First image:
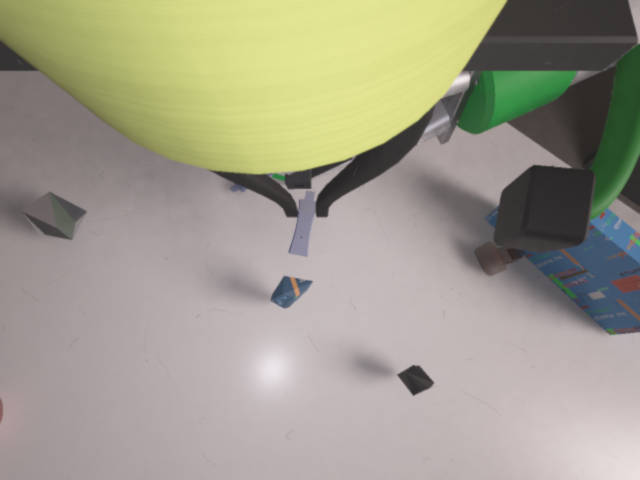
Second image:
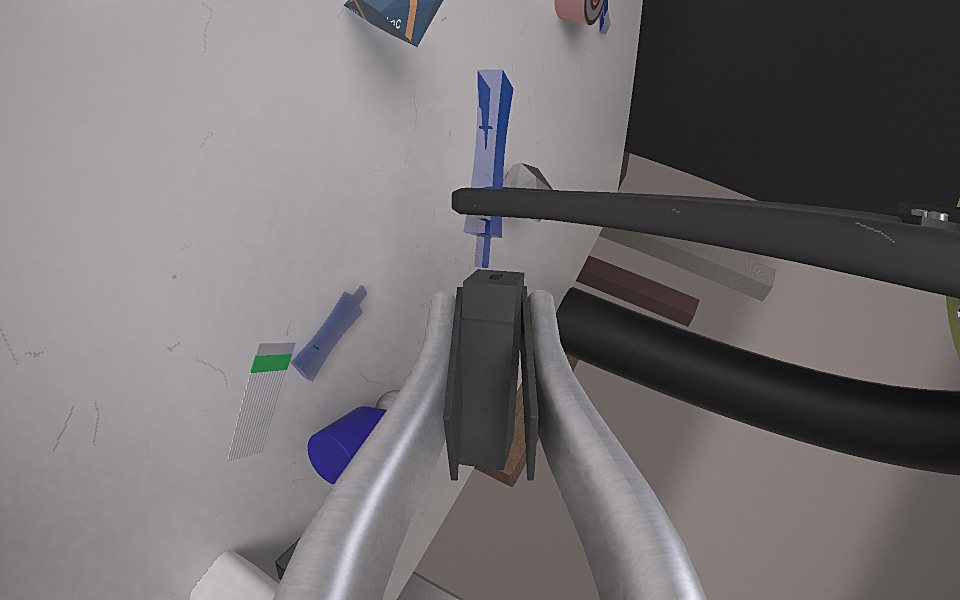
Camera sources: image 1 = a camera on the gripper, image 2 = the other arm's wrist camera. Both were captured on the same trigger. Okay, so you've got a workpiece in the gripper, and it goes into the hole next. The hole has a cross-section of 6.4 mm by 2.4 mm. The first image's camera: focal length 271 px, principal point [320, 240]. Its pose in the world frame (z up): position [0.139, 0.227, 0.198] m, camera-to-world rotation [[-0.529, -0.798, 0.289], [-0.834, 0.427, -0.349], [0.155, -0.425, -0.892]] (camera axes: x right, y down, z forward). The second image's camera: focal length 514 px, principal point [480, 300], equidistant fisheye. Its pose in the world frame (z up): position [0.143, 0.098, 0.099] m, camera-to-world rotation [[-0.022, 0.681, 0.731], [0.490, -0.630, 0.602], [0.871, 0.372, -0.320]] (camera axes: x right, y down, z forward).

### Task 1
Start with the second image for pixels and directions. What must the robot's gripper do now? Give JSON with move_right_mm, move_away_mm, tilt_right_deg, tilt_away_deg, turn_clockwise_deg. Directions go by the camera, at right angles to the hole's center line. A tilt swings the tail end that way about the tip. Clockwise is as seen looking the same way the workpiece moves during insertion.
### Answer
{"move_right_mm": 3.0, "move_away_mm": 6.8, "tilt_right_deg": -2, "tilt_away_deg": -10, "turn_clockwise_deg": -4}
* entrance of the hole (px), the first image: [298, 185]
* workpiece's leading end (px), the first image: [310, 191]
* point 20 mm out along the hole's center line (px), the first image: [298, 218]
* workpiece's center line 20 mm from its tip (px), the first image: [304, 223]
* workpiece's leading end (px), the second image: [481, 267]
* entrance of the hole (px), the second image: [495, 276]
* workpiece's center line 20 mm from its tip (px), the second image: [489, 166]
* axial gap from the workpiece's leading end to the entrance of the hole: 3.1 mm
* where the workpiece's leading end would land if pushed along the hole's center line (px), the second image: [480, 282]
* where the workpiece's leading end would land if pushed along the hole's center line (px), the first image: [310, 186]
